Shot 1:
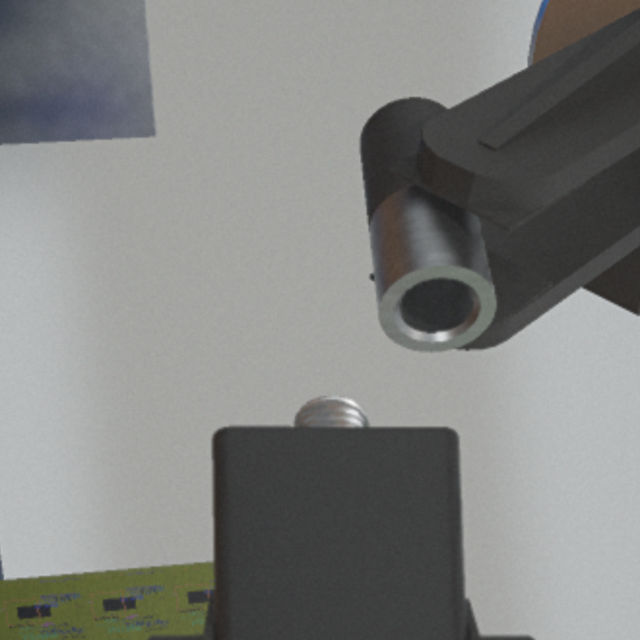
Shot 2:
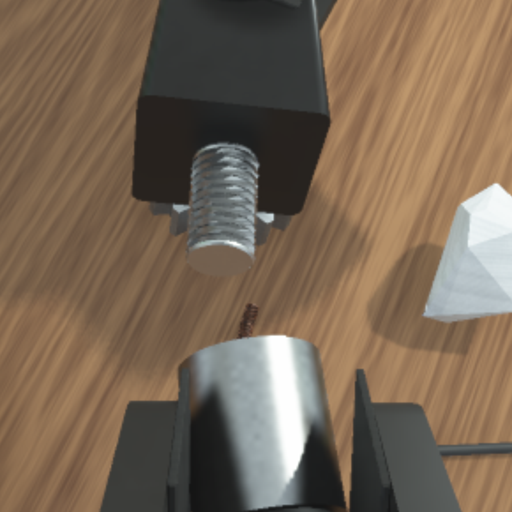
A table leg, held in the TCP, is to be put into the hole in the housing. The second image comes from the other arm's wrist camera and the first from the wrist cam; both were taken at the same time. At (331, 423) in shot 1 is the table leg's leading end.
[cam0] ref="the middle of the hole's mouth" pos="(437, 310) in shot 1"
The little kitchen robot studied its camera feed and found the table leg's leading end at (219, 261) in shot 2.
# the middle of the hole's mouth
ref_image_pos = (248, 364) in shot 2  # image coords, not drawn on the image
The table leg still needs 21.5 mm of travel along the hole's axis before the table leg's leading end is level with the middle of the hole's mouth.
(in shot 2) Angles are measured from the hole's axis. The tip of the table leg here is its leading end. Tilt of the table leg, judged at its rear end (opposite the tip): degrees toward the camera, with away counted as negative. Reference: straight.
-4°
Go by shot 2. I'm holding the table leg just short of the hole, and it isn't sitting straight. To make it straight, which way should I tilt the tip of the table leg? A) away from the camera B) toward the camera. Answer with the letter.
A
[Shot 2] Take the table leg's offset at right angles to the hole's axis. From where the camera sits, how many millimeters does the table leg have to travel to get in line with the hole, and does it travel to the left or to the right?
1.9 mm, to the right
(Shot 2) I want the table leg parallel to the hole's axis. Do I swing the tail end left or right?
left
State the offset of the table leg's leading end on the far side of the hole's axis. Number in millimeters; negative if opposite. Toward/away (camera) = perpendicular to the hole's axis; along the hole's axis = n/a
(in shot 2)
16.0
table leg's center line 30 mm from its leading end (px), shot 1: (336, 600)
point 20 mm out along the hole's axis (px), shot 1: (454, 416)
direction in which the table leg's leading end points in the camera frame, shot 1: [0.00, -0.64, 0.77]
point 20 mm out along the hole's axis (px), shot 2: (228, 213)
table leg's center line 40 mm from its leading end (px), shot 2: (232, 43)
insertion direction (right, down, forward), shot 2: [0.13, 0.87, -0.48]
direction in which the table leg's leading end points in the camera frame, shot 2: [-0.03, 0.84, -0.53]
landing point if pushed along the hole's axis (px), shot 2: (238, 409)
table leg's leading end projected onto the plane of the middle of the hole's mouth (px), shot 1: (323, 308)
